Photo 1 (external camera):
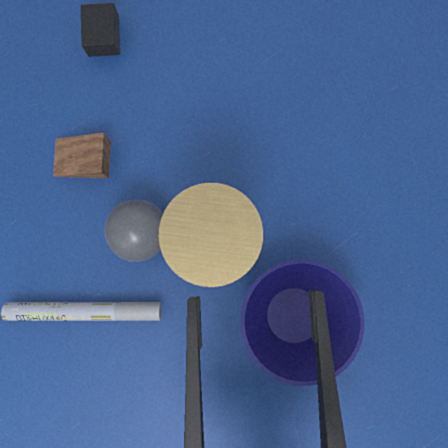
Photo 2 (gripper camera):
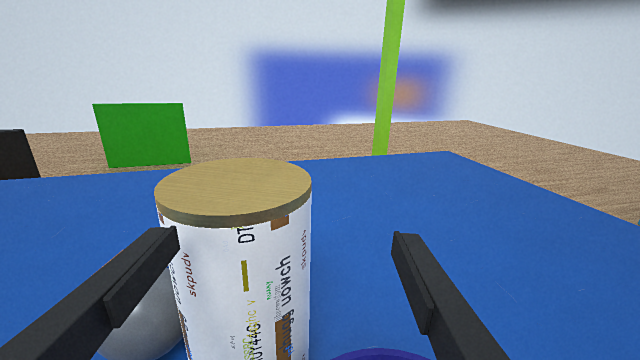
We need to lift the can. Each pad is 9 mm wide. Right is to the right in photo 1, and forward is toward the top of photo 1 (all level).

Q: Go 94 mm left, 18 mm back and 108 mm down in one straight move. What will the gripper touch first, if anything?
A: The table
